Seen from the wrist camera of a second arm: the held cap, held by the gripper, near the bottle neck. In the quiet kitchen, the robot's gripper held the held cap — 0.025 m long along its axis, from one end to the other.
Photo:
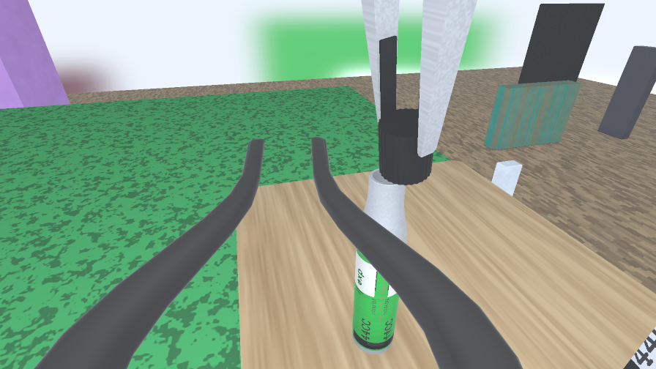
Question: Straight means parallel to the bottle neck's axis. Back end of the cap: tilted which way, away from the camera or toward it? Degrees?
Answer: Toward the camera, 12°

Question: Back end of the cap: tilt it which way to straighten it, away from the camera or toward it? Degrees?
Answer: Away from the camera, 12°

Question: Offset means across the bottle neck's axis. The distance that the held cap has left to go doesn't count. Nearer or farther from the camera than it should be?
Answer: nearer

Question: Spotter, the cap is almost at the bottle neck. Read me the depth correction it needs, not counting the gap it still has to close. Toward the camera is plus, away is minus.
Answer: -3.3 mm

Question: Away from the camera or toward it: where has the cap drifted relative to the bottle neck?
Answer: Toward it

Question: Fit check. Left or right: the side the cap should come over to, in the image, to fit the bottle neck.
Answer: Left

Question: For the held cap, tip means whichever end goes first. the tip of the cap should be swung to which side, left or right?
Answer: left
